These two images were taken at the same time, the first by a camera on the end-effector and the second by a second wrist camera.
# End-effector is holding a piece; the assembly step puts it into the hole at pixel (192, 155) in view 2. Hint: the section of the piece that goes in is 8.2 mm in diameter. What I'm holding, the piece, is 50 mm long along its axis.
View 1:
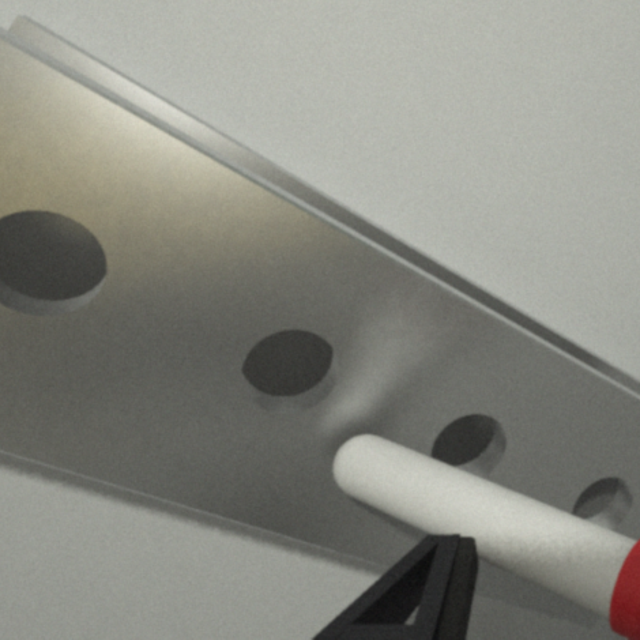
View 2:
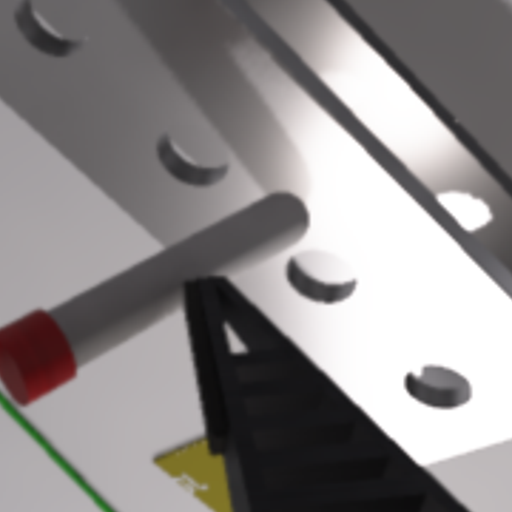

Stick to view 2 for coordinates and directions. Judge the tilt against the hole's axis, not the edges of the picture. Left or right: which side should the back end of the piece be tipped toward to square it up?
Right
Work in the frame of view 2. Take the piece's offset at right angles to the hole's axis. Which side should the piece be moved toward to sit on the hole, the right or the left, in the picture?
left
